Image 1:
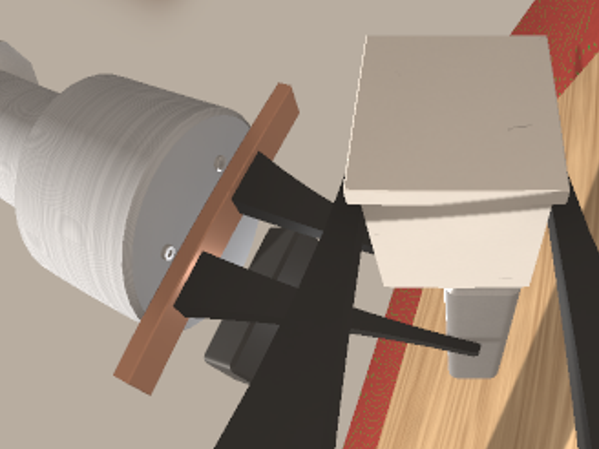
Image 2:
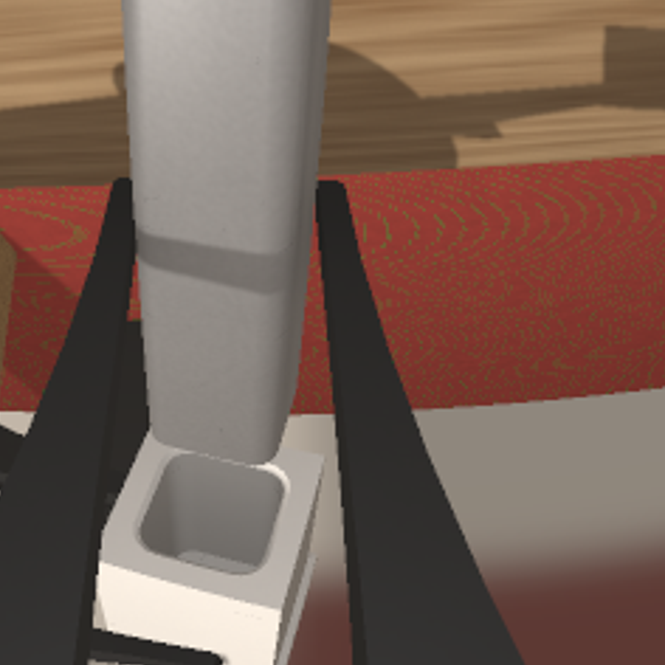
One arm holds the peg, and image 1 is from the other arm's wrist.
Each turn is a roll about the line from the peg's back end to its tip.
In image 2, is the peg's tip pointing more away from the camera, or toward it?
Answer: Away
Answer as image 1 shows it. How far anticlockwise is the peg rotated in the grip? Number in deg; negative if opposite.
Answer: +15
